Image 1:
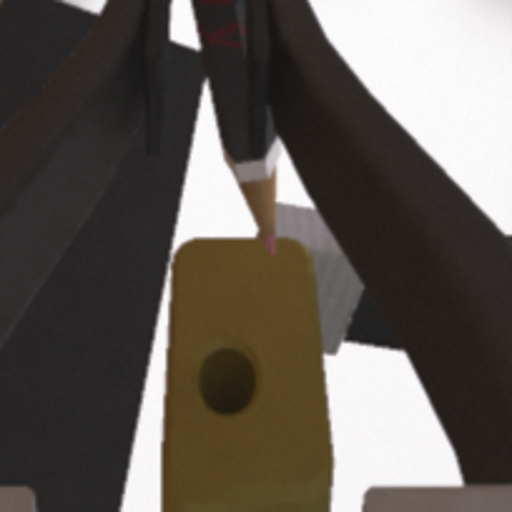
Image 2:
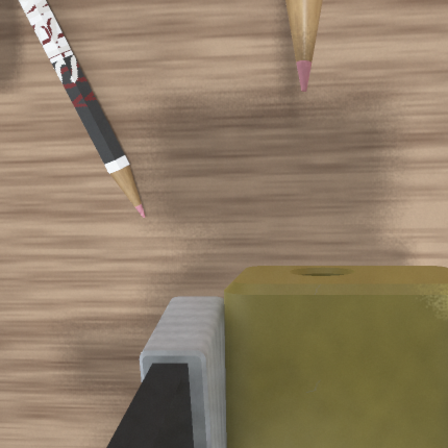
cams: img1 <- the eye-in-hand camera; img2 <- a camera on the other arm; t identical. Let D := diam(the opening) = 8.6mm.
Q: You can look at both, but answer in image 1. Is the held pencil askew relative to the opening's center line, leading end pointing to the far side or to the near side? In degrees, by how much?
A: 1° to the far side
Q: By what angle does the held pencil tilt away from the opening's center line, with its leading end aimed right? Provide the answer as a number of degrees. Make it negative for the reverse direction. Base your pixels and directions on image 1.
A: 10
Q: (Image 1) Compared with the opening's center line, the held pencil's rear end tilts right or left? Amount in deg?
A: 10° left
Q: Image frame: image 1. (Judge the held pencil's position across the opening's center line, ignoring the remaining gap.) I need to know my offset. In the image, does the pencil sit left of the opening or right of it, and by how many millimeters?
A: Right of it, 5.6 mm
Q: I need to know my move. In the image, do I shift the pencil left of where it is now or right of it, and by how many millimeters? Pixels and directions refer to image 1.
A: Left of it, 5.6 mm
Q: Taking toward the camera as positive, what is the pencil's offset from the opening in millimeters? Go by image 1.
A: 2.0 mm
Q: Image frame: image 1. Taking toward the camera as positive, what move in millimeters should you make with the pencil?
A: -2.0 mm
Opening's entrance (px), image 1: [227, 376]
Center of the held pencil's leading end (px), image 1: [271, 252]
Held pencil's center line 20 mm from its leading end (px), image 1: [249, 137]
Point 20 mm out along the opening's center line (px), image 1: [230, 274]
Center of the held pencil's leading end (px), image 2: [304, 90]
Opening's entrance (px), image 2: [322, 271]
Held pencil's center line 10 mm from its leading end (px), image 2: [304, 24]
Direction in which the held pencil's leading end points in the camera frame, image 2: [0.00, 1.00, -0.08]
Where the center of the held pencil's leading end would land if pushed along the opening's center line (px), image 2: [305, 276]
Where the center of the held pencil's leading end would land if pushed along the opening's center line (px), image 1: [265, 394]
